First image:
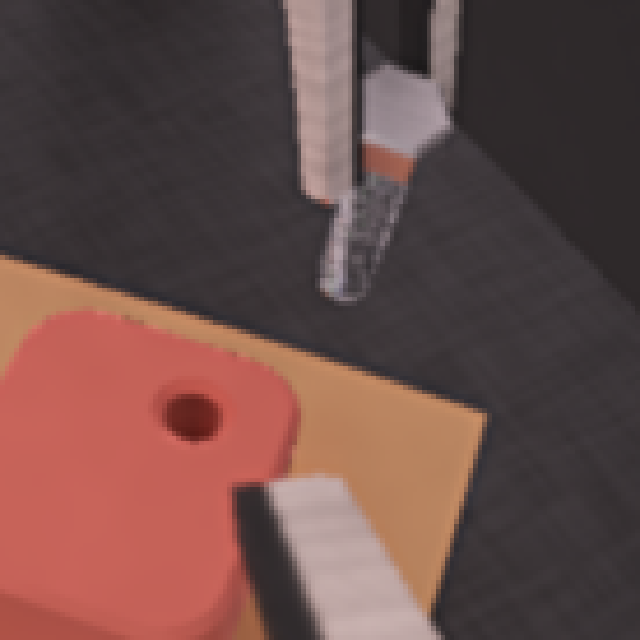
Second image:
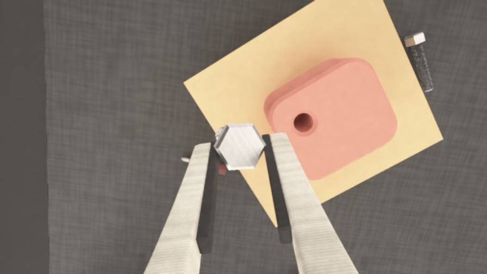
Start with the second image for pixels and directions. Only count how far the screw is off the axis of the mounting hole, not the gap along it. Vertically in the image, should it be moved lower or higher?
Higher
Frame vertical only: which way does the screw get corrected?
Toward the top
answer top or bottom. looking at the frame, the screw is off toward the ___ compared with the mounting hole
bottom
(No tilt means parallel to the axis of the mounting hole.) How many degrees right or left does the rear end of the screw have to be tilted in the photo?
9° left.
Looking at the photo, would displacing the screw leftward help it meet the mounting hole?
No
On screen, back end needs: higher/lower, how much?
Lower, 10°
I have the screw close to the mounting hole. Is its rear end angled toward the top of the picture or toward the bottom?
Top
